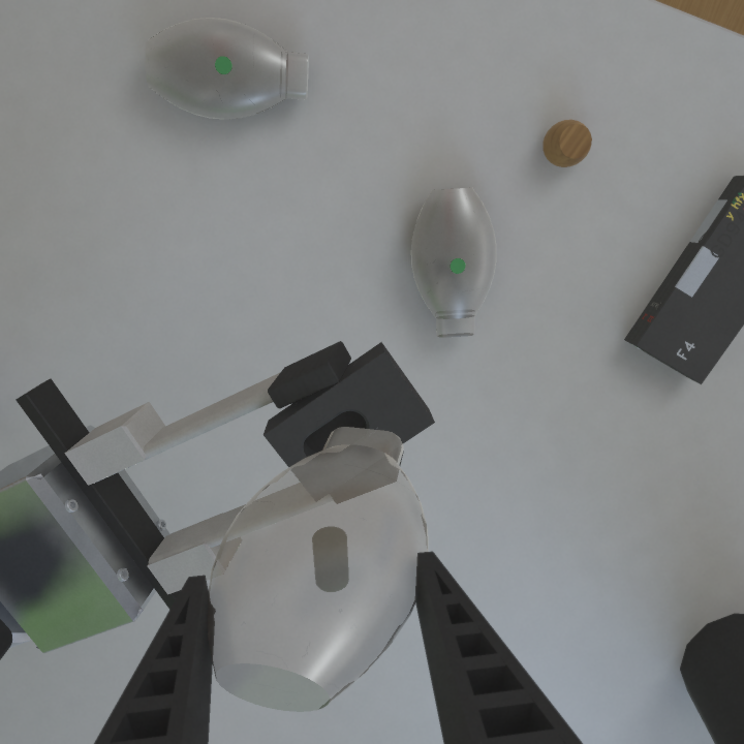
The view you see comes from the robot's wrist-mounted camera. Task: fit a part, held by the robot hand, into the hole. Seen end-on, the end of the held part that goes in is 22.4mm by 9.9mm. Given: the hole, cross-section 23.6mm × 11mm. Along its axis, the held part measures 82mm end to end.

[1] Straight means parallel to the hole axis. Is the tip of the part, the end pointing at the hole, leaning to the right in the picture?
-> Yes
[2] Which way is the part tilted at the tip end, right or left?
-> Right
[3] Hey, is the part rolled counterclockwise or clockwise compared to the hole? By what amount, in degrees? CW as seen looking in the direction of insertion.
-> clockwise, 35.0 degrees
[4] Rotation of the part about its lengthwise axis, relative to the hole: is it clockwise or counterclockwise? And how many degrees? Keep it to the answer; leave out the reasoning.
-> clockwise, 35.0 degrees
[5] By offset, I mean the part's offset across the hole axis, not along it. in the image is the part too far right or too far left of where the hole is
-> too far right
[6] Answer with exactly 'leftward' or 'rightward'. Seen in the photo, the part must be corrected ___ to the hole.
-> leftward
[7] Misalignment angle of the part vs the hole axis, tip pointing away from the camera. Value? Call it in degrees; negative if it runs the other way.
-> -14.4
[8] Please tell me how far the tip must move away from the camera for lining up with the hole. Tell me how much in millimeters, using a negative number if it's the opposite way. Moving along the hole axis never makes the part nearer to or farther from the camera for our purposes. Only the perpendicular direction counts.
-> +7.9
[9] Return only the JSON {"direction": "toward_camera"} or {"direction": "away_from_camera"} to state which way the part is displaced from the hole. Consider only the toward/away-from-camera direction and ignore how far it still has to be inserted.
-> {"direction": "toward_camera"}
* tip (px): [366, 442]
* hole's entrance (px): [334, 438]
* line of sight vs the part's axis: 36.7 degrees
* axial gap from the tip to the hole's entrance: 26.5 mm
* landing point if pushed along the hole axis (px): [363, 414]
